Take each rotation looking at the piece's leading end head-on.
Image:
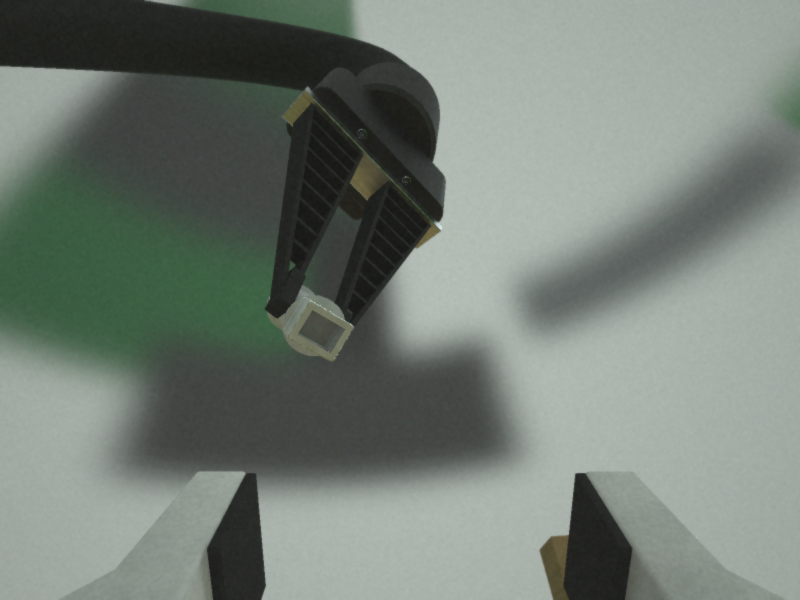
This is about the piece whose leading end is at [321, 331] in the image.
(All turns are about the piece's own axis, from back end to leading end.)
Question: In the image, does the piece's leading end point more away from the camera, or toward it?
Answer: toward
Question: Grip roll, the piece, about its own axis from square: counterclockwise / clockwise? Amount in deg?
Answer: 8° counterclockwise
